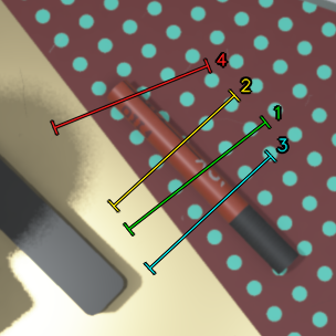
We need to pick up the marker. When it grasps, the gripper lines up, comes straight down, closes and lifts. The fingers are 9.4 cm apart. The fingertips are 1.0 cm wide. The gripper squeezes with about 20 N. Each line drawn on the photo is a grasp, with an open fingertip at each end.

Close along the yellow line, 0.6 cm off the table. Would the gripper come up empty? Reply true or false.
false
